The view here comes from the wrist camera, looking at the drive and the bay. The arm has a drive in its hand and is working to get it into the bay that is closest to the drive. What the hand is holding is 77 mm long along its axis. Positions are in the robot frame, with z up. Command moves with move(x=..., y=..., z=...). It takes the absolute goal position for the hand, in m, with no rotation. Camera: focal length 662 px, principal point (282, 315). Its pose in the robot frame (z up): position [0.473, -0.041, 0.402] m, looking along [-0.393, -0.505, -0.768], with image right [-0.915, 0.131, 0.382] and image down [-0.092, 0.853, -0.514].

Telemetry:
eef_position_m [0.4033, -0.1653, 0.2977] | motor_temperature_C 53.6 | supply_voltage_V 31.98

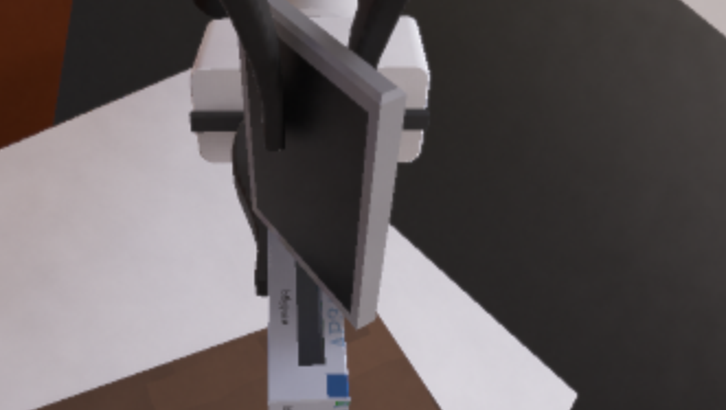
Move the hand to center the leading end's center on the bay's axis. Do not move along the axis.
move(x=0.4049, y=-0.1585, z=0.2978)

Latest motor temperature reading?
53.6 C

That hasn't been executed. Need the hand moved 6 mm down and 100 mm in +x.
move(x=0.5033, y=-0.1653, z=0.2917)
